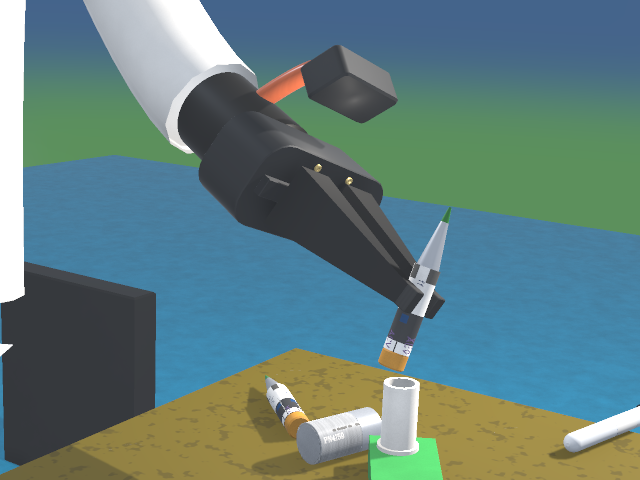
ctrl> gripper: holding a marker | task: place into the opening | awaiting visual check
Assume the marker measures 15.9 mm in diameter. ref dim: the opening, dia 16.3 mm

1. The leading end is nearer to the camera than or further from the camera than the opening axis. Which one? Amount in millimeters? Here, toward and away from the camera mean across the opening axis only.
11.2 mm nearer
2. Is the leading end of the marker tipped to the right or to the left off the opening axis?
Left
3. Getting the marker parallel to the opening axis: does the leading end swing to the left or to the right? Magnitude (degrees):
17° right
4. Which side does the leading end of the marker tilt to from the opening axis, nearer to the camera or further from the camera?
Nearer
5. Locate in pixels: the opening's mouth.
x=401, y=382
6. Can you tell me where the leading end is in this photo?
x=390, y=367
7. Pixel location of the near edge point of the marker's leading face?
x=390, y=369
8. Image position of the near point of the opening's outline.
x=401, y=387
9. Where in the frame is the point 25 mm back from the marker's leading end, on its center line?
x=405, y=327
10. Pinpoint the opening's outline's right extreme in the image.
x=415, y=383
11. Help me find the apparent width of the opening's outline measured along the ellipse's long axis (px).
27
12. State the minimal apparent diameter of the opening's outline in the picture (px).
9
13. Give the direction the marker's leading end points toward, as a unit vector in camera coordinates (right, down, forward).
[-0.35, 0.94, 0.03]
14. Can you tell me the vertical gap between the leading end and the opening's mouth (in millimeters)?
13.0
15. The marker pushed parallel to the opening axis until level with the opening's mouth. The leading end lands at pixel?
x=388, y=388
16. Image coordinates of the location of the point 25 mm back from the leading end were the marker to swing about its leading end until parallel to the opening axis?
x=392, y=326
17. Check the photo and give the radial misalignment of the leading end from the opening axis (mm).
13.4
